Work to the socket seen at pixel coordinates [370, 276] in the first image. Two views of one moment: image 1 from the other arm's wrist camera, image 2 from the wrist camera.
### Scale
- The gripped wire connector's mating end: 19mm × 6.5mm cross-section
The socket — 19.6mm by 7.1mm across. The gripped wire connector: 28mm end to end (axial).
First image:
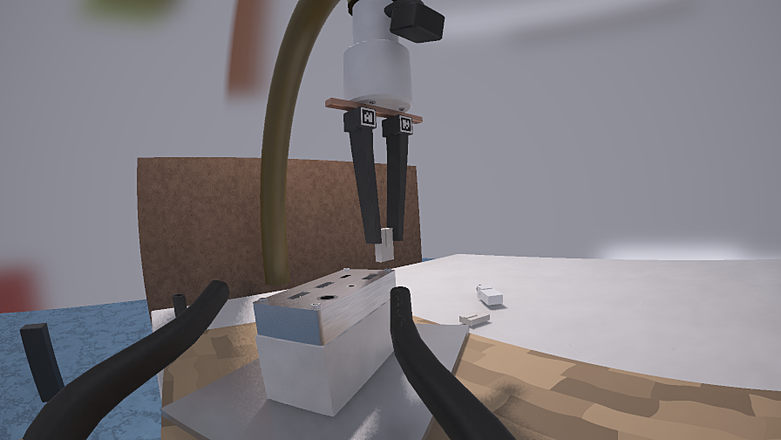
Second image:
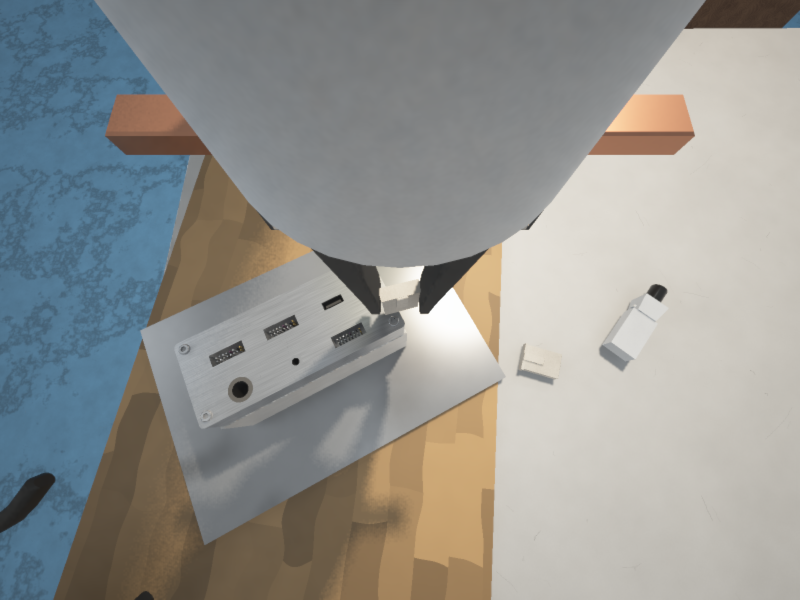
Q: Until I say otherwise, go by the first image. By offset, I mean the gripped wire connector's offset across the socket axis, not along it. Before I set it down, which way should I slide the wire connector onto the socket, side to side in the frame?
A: Left

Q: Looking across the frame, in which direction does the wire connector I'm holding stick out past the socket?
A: To the right.

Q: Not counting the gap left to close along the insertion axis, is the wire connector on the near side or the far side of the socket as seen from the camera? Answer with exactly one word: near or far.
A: far
